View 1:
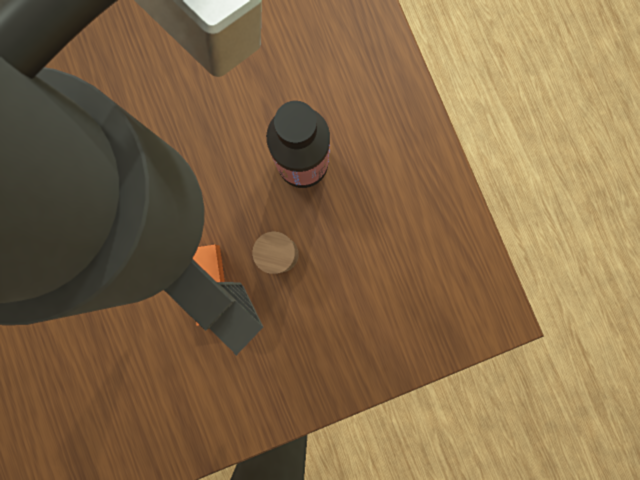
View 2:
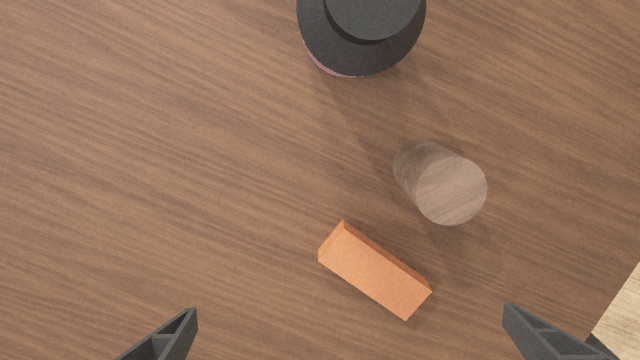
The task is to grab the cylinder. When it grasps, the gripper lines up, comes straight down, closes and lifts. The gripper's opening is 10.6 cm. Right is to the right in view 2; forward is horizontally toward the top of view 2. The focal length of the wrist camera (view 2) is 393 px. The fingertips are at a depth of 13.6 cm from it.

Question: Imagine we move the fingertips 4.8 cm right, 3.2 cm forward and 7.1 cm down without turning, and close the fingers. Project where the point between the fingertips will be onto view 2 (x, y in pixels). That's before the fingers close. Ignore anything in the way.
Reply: [435, 177]

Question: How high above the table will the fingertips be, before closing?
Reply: 3.6 cm

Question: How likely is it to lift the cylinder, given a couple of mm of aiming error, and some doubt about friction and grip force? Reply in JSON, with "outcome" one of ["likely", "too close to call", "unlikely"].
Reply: {"outcome": "likely"}

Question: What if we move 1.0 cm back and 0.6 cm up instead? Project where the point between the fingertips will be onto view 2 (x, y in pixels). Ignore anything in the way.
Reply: [351, 352]

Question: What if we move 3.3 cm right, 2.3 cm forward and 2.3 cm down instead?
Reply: [432, 229]

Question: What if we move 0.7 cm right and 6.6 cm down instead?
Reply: [352, 241]

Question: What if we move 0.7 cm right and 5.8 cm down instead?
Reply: [355, 248]

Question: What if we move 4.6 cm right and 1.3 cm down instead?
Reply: [468, 296]

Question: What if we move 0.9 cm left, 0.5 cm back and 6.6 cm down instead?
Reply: [322, 250]

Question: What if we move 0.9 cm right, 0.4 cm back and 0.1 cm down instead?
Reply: [375, 324]
